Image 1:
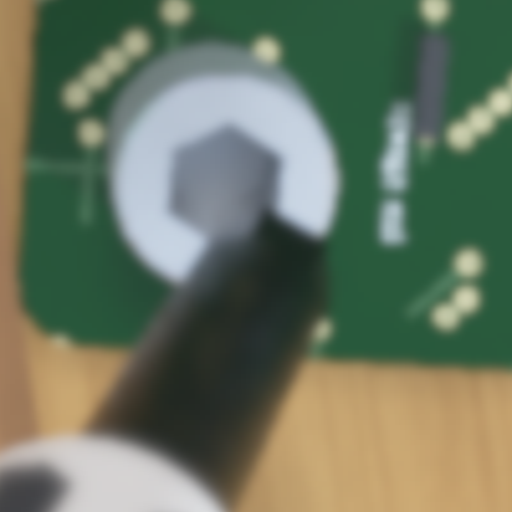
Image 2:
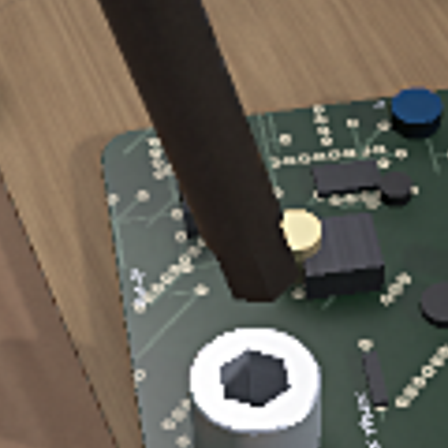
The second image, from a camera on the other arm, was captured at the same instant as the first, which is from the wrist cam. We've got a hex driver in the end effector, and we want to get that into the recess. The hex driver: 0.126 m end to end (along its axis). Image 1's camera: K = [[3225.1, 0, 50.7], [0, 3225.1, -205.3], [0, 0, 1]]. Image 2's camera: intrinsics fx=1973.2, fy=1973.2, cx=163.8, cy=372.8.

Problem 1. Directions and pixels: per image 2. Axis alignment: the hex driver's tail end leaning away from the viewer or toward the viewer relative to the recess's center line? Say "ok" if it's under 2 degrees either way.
ok
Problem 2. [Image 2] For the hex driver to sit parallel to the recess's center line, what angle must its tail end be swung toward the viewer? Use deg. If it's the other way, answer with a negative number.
-2
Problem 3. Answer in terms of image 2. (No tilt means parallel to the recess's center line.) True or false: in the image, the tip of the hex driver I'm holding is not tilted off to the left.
True
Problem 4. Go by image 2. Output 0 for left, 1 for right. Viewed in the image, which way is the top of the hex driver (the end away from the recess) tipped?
0
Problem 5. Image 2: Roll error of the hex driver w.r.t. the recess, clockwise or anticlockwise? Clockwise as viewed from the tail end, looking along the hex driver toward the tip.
anticlockwise
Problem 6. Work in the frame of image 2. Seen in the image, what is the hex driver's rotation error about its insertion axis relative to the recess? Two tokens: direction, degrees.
anticlockwise 6
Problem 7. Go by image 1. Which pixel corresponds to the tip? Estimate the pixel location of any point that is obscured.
(270, 271)
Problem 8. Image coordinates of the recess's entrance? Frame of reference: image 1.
(225, 185)
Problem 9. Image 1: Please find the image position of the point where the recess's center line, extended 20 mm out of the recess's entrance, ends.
(250, 252)
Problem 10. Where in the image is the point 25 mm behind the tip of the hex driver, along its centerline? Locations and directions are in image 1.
(217, 365)
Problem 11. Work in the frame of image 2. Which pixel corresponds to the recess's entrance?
(254, 378)
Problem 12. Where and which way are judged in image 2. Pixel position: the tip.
(263, 276)
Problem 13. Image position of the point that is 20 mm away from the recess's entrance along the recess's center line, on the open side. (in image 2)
(251, 278)
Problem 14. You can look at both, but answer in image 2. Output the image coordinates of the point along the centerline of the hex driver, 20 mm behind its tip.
(219, 169)
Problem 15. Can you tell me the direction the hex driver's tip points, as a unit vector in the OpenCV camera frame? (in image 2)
[0.29, 0.56, 0.78]
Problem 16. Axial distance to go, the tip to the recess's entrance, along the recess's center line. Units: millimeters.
21.3 mm
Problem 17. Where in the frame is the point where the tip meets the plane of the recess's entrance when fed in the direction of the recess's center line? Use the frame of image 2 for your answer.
(265, 382)
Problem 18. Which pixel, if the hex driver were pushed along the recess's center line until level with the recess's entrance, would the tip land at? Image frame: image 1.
(241, 198)
